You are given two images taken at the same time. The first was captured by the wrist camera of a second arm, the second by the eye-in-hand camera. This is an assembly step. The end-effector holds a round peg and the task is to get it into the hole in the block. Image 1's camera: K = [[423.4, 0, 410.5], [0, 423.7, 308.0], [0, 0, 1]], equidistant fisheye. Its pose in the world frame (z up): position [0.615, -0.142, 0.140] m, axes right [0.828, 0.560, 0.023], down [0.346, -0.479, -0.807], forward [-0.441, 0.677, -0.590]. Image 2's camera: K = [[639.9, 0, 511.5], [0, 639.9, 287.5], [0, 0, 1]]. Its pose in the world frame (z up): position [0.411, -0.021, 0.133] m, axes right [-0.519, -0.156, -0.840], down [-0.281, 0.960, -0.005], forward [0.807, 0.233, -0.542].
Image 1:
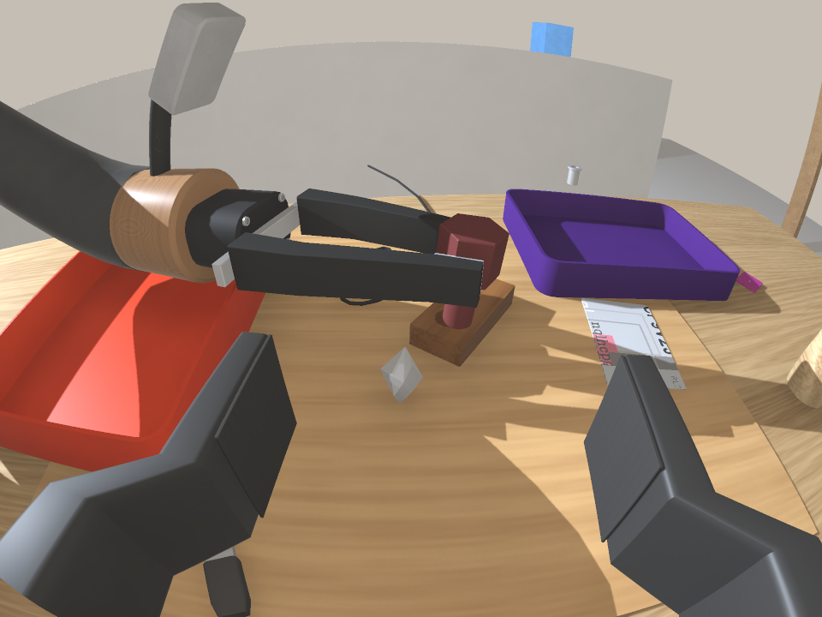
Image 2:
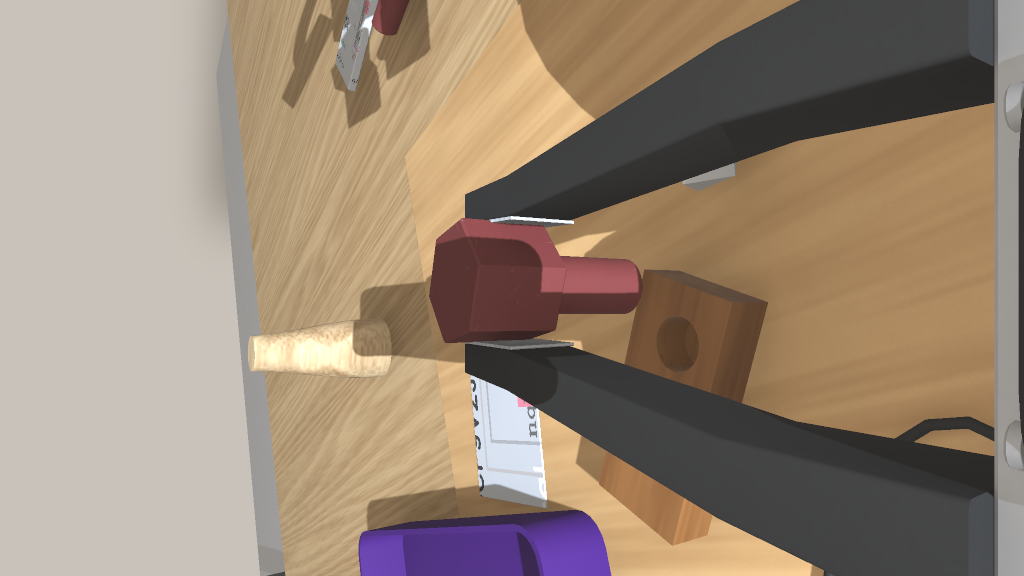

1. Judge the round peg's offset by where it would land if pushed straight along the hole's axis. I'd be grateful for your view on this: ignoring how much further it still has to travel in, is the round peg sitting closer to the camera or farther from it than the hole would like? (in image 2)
farther
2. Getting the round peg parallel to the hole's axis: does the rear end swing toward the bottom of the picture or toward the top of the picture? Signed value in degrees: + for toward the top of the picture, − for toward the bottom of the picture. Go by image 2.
-1
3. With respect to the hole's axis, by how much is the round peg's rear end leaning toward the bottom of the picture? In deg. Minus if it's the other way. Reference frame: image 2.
-1
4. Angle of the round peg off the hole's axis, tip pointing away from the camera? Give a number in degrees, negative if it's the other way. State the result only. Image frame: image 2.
-4
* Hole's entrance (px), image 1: (448, 318)
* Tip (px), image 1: (457, 320)
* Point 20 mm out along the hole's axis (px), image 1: (451, 288)
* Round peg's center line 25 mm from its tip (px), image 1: (465, 281)
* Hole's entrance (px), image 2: (676, 344)
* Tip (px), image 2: (626, 286)
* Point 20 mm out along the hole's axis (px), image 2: (624, 347)
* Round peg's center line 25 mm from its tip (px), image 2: (552, 284)
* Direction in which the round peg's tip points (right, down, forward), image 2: [0.88, 0.02, 0.48]
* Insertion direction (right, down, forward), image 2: [0.84, 0.00, 0.54]
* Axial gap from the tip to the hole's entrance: 0.0120 m
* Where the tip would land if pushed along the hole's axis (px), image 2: (657, 286)
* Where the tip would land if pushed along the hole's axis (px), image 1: (455, 338)
